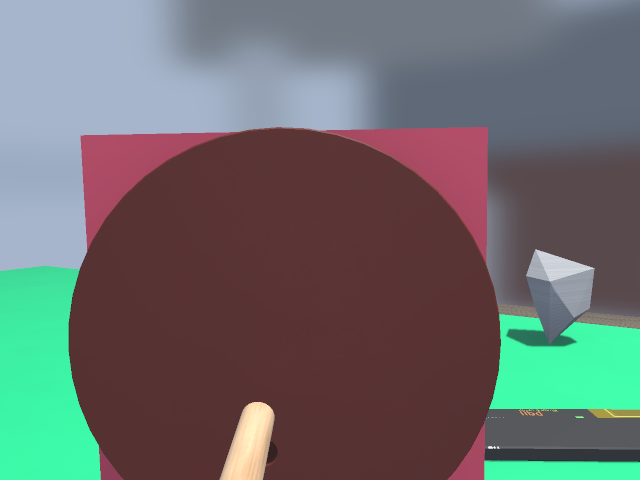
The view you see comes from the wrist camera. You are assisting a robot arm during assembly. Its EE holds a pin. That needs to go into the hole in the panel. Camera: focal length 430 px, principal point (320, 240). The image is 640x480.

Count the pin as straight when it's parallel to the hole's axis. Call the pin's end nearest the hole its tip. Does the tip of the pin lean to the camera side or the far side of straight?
It leans to the camera side, by 4°.

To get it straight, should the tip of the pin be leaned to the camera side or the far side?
Lean it 4° to the far side.

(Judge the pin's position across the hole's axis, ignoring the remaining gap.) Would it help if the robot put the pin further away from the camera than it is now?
Yes

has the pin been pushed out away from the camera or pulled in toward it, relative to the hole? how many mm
pulled in toward the camera, 21.1 mm

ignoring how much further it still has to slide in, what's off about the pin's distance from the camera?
it's too close
